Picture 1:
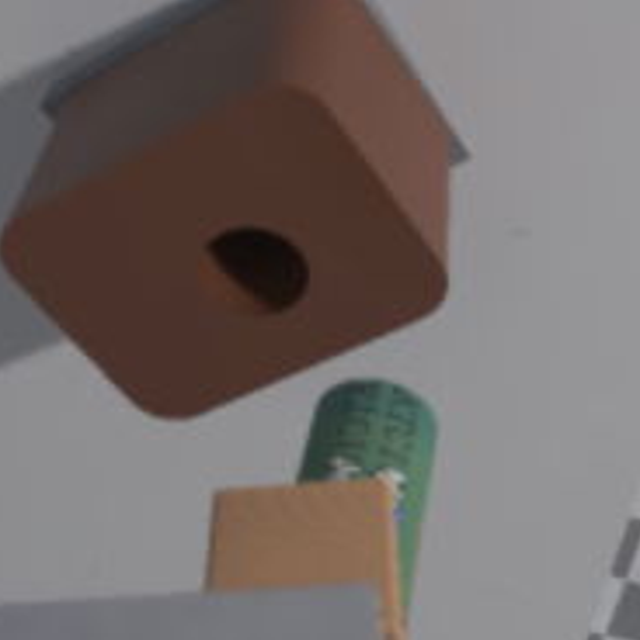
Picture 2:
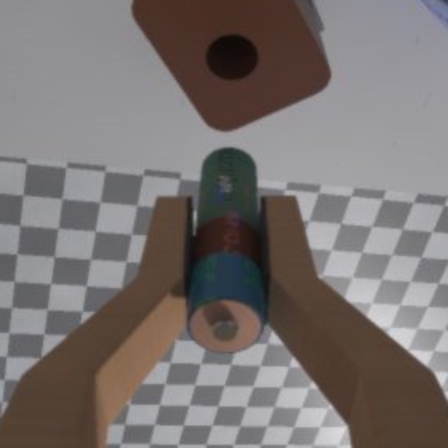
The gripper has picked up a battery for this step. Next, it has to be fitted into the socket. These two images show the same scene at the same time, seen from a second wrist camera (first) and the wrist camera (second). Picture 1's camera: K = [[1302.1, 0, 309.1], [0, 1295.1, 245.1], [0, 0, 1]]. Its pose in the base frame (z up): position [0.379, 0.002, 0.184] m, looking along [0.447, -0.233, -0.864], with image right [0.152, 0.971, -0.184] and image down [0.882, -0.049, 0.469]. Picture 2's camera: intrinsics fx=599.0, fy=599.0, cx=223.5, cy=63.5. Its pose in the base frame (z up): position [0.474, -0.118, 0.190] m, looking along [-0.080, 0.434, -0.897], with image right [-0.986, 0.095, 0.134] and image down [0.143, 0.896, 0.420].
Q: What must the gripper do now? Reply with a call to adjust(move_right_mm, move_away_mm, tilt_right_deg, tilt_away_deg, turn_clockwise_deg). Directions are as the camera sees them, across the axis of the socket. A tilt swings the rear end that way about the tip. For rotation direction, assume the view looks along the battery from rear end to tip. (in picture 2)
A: adjust(0.8, -17.7, 1, 6, 0)
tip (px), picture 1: [376, 421]
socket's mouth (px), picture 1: [253, 272]
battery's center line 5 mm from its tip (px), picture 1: [369, 453]
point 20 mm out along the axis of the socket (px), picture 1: [232, 373]
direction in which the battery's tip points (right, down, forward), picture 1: [0.19, -0.60, 0.78]
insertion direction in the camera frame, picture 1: [0.09, -0.59, 0.80]
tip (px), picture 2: [229, 170]
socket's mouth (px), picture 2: [232, 57]
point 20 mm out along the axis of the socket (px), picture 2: [232, 96]
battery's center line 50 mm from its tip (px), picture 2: [225, 327]
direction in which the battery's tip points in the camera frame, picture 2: [0.02, -0.41, 0.91]
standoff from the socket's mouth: 28 mm
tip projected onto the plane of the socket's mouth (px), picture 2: [229, 110]
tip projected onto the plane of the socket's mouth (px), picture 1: [387, 275]
